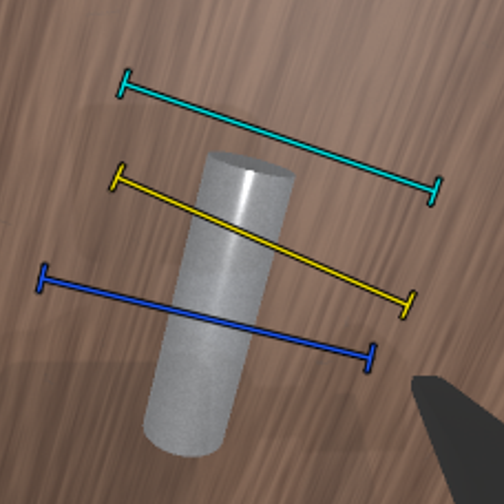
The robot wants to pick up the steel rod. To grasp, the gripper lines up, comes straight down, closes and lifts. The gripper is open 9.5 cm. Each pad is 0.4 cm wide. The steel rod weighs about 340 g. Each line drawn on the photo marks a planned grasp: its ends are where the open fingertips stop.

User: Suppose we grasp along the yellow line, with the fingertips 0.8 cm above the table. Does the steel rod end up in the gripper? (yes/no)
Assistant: yes
